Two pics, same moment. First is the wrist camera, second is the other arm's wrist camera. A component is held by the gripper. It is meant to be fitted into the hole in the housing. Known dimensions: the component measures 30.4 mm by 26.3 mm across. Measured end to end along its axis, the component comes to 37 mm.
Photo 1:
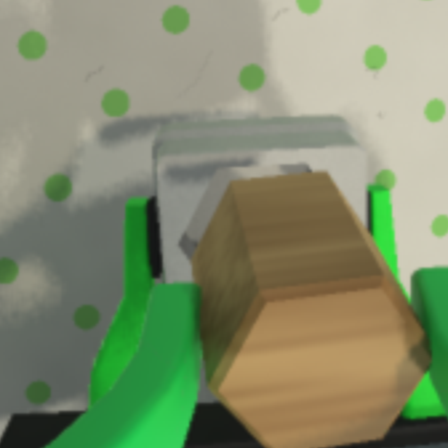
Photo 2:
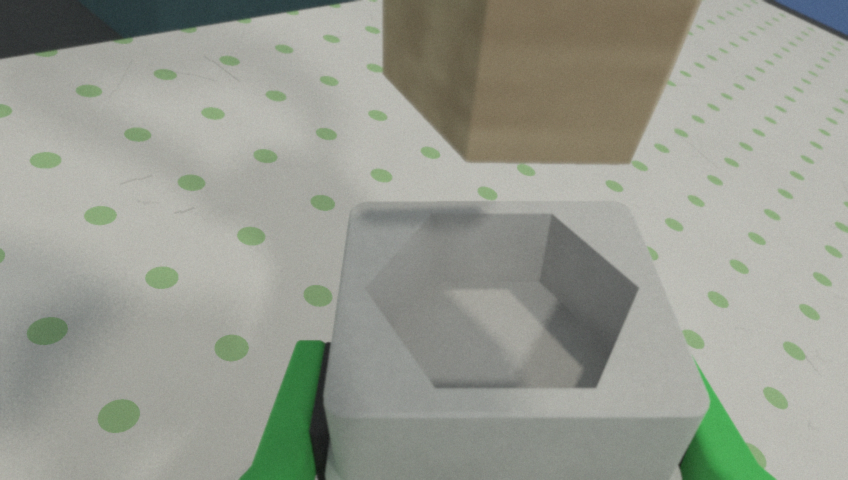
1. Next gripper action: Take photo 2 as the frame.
Swing the component's rear end 4° to the left and 8° away from the viewer, pivoting on its leading end. Roll it 2° clockwise, as seen from its rear end. Move the component 6.7 mm toward the viewer. Then guide it straight in.
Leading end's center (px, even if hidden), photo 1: [282, 246]
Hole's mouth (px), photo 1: [265, 239]
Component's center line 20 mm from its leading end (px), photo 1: [303, 308]
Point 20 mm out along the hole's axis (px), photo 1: [274, 275]
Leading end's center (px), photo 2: [525, 86]
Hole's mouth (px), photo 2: [502, 288]
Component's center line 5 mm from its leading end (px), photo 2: [534, 44]
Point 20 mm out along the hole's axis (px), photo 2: [518, 151]
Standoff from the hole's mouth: 23.9 mm
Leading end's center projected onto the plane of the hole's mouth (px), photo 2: [505, 252]
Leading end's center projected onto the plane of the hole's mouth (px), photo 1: [269, 206]
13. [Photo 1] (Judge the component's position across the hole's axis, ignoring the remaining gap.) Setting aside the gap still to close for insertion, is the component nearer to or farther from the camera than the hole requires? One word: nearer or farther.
nearer
